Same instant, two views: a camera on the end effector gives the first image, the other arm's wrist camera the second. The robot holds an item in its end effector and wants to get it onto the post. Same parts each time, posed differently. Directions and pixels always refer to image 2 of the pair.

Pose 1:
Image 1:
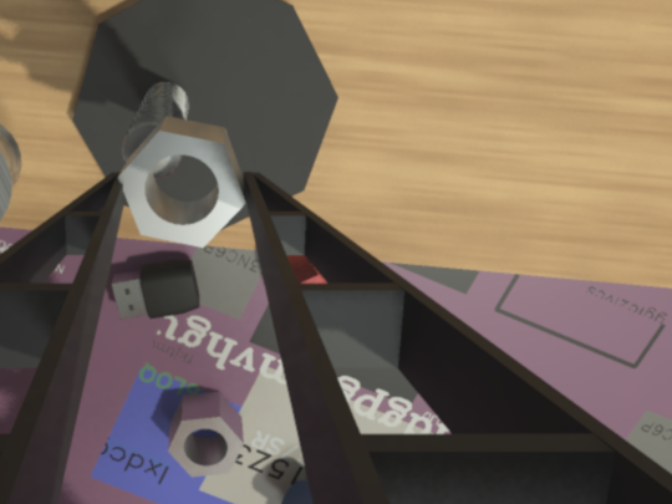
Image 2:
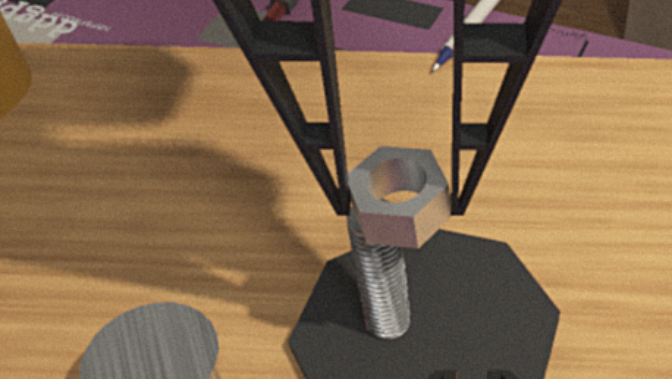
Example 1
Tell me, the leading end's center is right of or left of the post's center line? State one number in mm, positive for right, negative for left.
9

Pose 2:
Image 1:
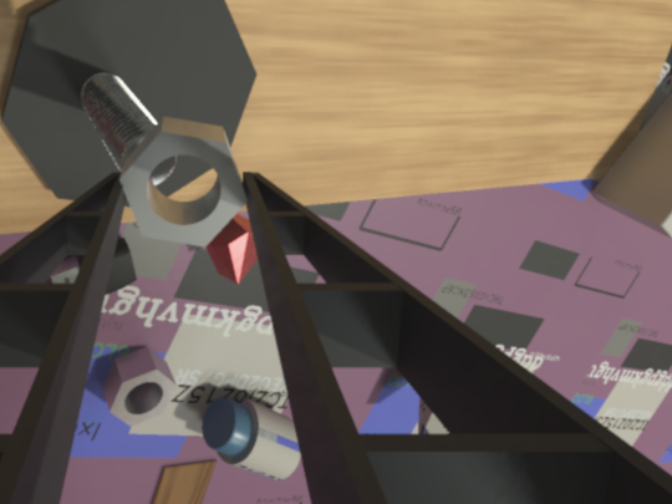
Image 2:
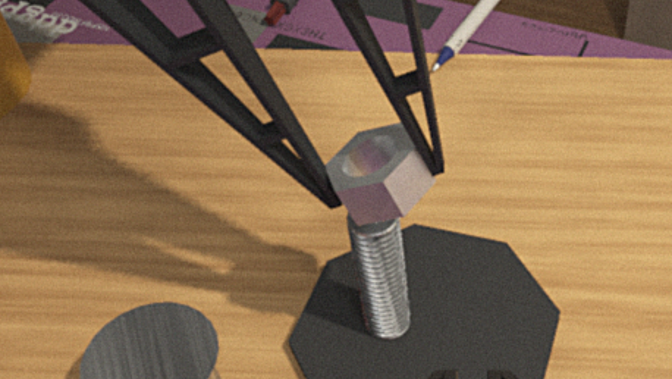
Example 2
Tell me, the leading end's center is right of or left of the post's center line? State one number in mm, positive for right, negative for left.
6

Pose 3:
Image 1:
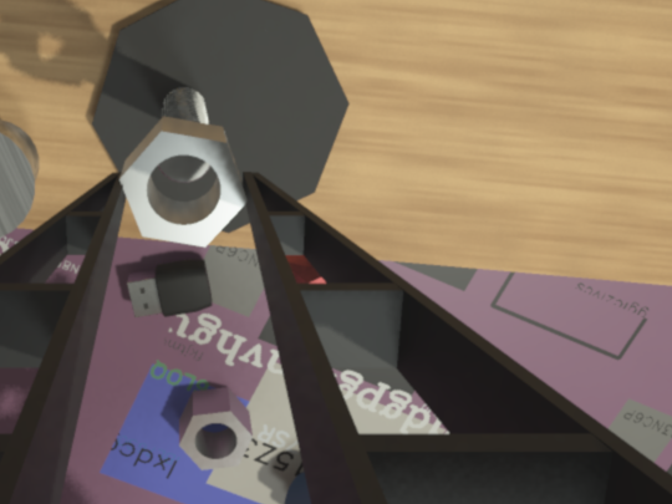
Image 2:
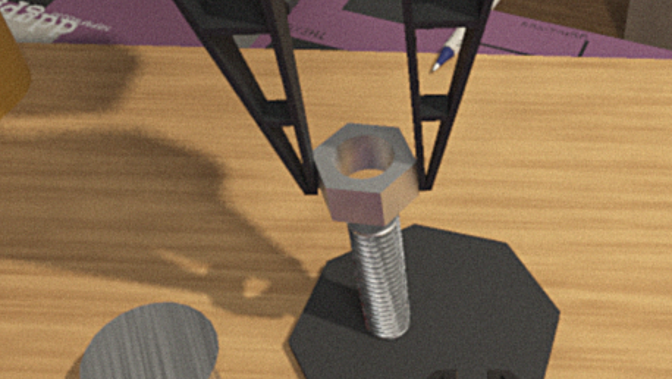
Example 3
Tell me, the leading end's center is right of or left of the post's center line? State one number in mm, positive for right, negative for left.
0

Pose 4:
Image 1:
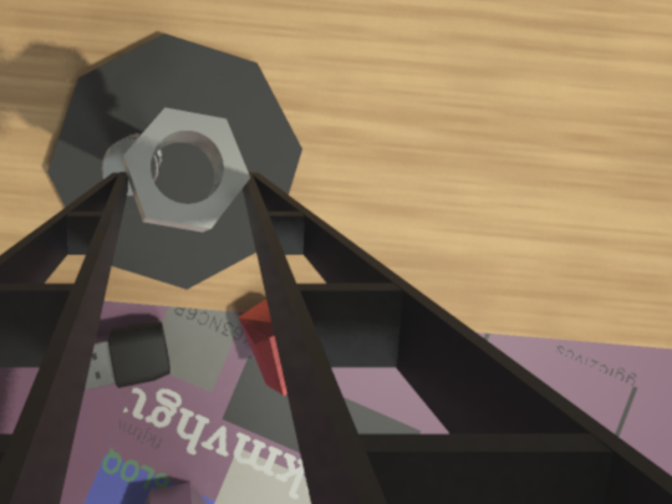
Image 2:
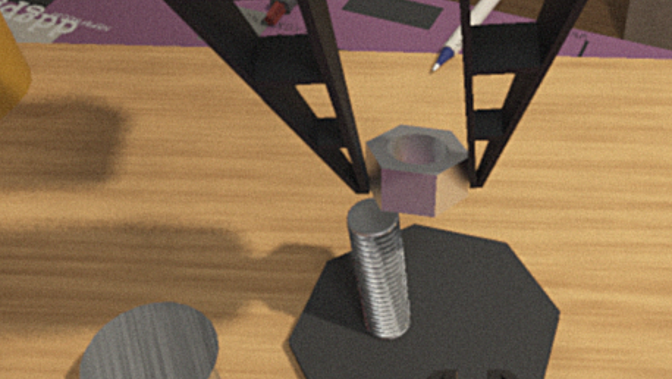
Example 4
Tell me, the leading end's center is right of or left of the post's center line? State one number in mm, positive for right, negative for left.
13
